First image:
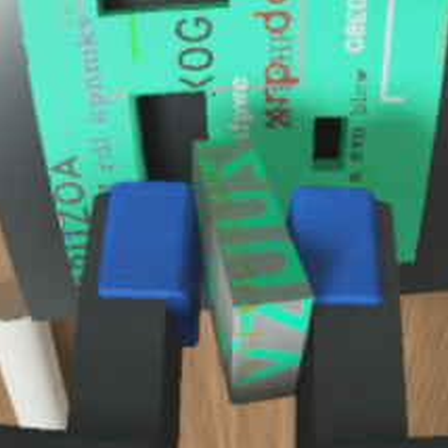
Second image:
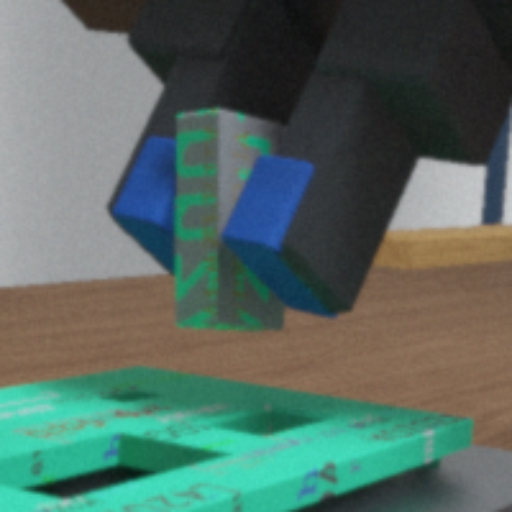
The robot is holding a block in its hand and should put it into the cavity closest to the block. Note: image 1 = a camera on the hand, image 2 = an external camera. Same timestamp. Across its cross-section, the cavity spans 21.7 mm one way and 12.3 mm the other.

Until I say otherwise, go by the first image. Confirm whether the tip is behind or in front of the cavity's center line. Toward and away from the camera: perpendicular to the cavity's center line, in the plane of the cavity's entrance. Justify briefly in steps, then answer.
The first image: tip at (220, 187), cavity at (174, 152)
The second image: tip at (230, 329), cavity at (266, 420)
Let g be the gap along the axis, d the offset away from the first image's camera, and s the offset to the right in the first image
s ≈ 7.5 mm
In the first image it looks 4.7 mm out along the axis: 0.44 g + 0.89 d - 0.08 s = 4.7
In the second image it looks 14.2 mm out along the axis: 0.98 g + 0.15 d + 0.11 s = 14.2
Solving: g = 13.8 mm, d = -0.9 mm
So: In front
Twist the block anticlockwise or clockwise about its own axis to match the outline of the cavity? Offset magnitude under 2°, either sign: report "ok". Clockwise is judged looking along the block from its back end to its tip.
Anticlockwise
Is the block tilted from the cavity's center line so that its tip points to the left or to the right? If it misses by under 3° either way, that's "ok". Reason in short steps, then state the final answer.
Tip at (220, 187)
30 mm back along its center line: (263, 340)
If it were straight, that would be at (229, 323)
The difference has a component of 36.0 px to the right
At about 8.85 px/mm, that's 36.0 / 8.85 = 4.1 mm
Its back end leans asin(4.1 / 30) = 8° that way, so its tip points to the left
So: Left
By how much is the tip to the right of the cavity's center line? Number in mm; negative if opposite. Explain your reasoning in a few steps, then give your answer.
Tip at (220, 187), cavity at (174, 152)
Gap along the axis ≈ 13.7 mm
Pushed straight in, it lands at (217, 148)
Its miss has a component of 43.2 px to the right
Scale that way ≈ 5.77 px/mm
Offset = 43.2 / 5.77 = 7.5 mm
So: 7.5
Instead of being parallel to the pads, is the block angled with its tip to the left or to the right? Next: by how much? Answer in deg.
12° left
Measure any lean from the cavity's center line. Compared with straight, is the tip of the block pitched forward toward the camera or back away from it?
The tip is pitched forward toward the camera.
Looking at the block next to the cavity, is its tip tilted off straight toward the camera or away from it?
Its tip is tilted off toward the camera.
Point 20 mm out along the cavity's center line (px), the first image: (169, 214)
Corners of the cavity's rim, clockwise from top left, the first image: (132, 97), (206, 91), (213, 203), (146, 208)
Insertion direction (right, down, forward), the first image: [-0.13, -0.60, 0.79]
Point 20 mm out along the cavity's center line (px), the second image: (273, 294)
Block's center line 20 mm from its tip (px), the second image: (232, 202)
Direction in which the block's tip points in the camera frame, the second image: [-0.01, 1.00, 0.07]
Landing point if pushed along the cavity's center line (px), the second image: (226, 413)
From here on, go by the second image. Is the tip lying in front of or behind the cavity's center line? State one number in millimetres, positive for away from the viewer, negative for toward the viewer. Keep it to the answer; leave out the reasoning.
3.9
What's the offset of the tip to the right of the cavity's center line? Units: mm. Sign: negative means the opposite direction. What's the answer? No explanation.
-6.5
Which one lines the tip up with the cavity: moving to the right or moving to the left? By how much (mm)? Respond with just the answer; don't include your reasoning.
6.5 mm right
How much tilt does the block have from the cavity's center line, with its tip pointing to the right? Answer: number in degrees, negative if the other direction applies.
2
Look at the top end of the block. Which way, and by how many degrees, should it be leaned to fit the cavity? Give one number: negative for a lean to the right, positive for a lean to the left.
-2°
